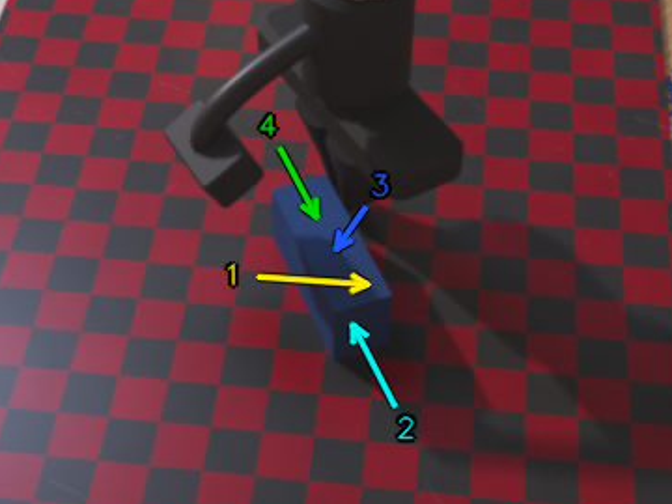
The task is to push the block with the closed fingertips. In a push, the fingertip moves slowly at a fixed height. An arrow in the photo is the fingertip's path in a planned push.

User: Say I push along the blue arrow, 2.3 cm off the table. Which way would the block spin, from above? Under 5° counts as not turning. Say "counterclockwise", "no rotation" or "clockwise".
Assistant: counterclockwise
